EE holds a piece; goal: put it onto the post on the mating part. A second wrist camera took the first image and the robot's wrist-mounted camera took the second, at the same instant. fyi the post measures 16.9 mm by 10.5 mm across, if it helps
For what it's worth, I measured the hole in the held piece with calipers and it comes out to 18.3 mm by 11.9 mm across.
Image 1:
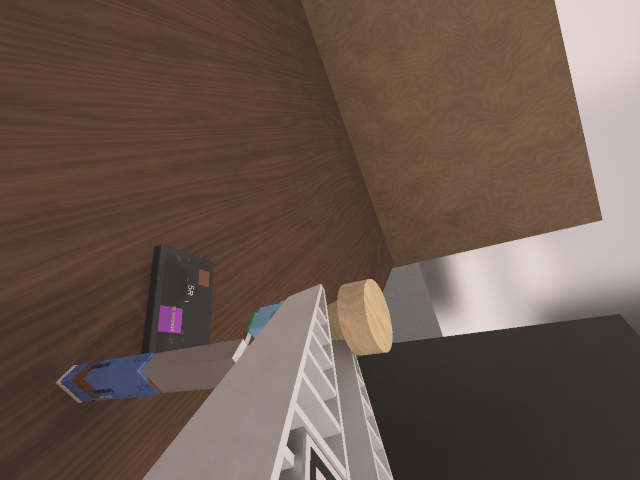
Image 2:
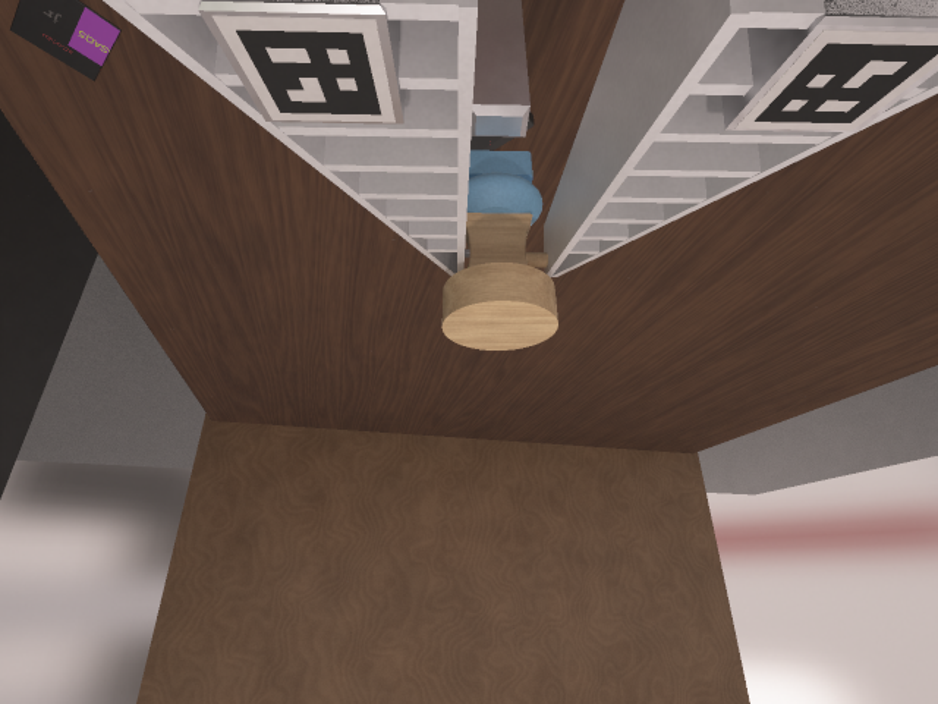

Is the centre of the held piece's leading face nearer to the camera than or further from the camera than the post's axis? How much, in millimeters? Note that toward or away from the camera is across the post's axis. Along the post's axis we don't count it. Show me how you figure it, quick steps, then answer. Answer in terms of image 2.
Image 2: leading end at (494, 169), post at (498, 126)
Image 1: leading end at (265, 334), post at (251, 361)
Let g be the gap along the axis, d the offset away from image 2's camera, and s the offset to the right in image 2
s ≈ -1.8 mm
In image 2 it looks 12.1 mm out along the axis: 0.64 g + 0.77 d + 0.01 s = 12.1
In image 1 it looks -11.2 mm across the axis (down is positive): -0.79 d - 0.62 s = -11.2
Solving: g = 0.2 mm, d = 15.6 mm
=> Further, 15.6 mm
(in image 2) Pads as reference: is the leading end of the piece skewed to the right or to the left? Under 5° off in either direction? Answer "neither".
neither
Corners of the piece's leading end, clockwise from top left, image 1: (260, 306), (282, 337), (271, 362), (247, 329)
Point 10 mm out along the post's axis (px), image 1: (270, 358)
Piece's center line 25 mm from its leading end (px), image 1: (311, 326)
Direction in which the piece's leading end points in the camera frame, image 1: [-0.87, 0.26, 0.42]
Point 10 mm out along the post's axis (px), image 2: (499, 151)
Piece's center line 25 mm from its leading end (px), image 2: (496, 233)
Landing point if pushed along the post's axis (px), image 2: (494, 168)
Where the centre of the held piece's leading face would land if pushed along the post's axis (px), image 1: (265, 334)
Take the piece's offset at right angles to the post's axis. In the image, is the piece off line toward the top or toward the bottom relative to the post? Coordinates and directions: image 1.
Toward the top
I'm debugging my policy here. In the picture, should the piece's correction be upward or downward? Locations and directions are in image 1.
Downward
